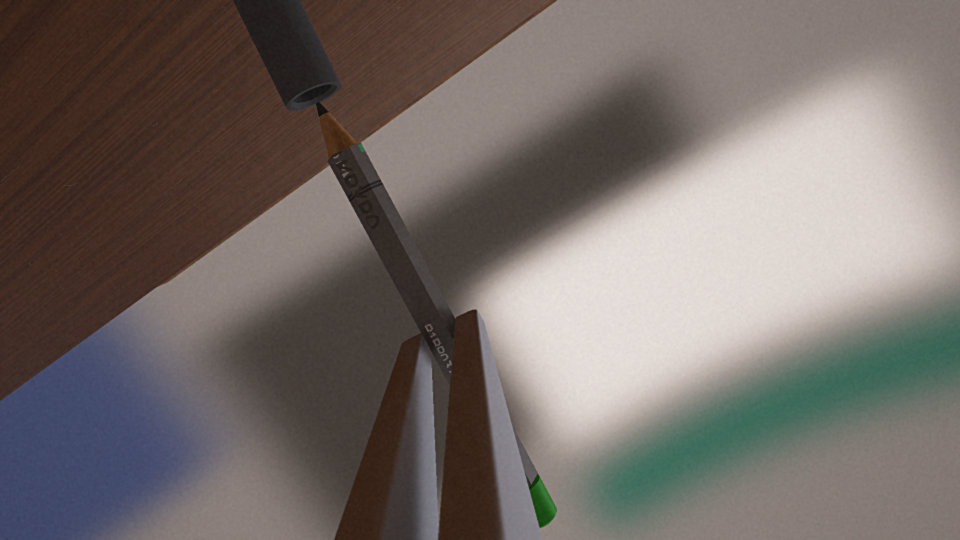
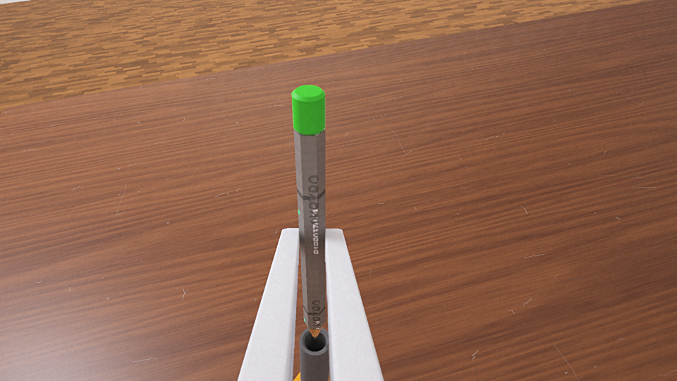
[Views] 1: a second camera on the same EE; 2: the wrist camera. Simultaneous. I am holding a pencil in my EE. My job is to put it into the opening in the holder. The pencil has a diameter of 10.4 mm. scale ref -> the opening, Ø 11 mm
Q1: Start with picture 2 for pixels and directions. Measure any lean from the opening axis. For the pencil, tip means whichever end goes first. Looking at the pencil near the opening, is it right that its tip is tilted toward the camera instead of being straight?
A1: Yes
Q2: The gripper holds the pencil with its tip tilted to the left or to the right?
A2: The tip is tilted to the right.
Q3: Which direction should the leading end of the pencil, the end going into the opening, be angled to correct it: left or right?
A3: left
